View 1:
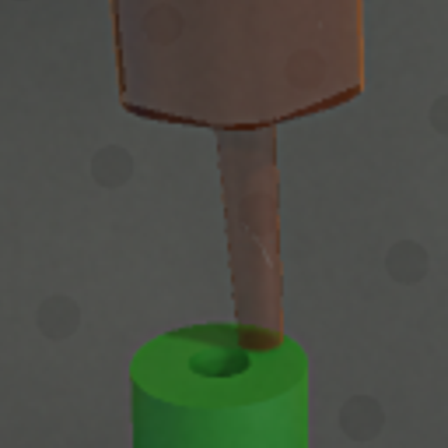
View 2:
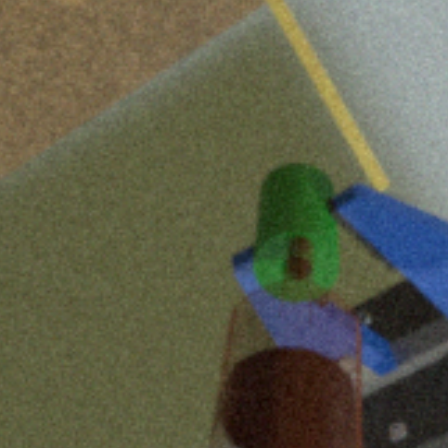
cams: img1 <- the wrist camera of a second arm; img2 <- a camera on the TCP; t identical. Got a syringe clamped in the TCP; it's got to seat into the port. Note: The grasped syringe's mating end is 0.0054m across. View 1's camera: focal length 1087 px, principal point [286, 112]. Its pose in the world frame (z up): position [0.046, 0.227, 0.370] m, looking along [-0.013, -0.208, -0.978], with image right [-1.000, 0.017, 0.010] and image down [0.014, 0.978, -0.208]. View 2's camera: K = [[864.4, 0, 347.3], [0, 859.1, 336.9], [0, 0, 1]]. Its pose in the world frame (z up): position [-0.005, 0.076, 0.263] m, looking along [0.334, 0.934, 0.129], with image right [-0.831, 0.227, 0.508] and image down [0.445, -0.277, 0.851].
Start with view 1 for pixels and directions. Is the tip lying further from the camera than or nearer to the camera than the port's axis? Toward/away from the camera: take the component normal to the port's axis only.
further

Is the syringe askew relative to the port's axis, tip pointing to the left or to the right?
right

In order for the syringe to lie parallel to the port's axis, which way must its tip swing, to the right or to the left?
left
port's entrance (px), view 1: [219, 362]
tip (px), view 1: [260, 340]
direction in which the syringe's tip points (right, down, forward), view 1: [0.06, 0.96, 0.27]
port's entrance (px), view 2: [296, 268]
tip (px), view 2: [301, 245]
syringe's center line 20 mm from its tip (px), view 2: [295, 315]
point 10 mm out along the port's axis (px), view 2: [295, 299]
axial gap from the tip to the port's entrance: 0 mm
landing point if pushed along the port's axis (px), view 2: [301, 244]
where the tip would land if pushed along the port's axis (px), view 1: [260, 343]
